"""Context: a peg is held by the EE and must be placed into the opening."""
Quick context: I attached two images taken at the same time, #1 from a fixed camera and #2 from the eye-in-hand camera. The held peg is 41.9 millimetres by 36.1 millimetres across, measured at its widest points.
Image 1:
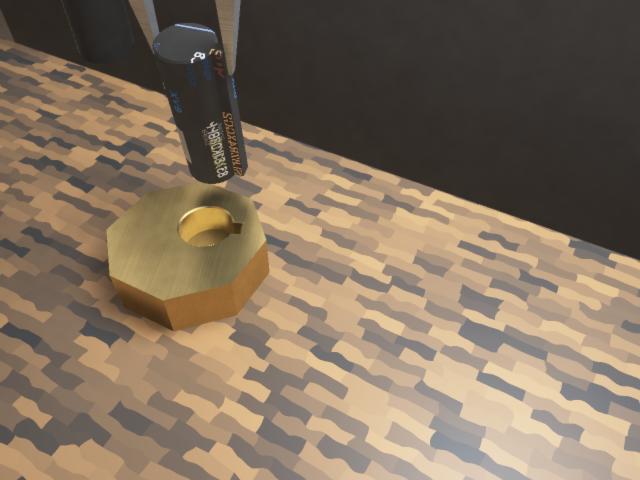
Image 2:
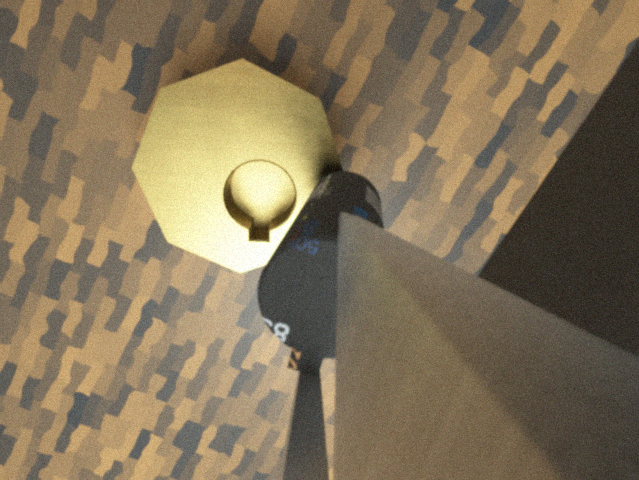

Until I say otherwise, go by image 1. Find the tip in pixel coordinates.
(214, 165)
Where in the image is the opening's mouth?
(205, 225)
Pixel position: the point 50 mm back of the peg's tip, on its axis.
(202, 113)
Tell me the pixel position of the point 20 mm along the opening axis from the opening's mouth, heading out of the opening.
(201, 204)
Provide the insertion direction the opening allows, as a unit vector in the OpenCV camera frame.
[0.00, 0.68, 0.73]
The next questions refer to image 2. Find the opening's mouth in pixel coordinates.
(259, 196)
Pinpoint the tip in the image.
(344, 207)
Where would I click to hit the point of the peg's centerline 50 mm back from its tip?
(337, 238)
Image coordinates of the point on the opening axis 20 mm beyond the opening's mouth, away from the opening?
(256, 205)
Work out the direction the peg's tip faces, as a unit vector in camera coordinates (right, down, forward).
[0.11, -0.31, 0.94]
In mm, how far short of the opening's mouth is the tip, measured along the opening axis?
17.3 mm
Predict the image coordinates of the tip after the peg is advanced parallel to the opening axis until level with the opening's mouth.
(341, 199)
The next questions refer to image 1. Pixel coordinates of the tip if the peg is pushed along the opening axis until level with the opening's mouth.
(218, 183)
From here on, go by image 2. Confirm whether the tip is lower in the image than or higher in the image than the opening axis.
Lower
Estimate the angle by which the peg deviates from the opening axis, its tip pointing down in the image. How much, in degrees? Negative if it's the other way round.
0
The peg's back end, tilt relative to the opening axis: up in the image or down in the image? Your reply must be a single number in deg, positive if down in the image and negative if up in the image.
0
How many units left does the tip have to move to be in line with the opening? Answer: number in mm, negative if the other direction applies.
43.0
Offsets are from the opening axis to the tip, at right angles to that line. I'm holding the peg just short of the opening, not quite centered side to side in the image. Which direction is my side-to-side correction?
Leftward.
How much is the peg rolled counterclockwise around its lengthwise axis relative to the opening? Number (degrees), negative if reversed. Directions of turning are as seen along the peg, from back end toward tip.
-11
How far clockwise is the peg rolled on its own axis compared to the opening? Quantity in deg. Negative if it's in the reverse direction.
11
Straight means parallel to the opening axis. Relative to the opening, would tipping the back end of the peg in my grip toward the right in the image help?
Yes
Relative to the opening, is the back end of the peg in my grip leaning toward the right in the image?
No
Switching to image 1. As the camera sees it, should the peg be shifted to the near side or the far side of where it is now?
the near side
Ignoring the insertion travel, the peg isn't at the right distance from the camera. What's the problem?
It's too far from the camera.
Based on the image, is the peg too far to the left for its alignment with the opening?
No
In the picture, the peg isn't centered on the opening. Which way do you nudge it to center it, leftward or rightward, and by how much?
Leftward, 14.0 mm
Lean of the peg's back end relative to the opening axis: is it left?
Yes
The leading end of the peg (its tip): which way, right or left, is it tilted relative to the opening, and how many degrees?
Right, 3°
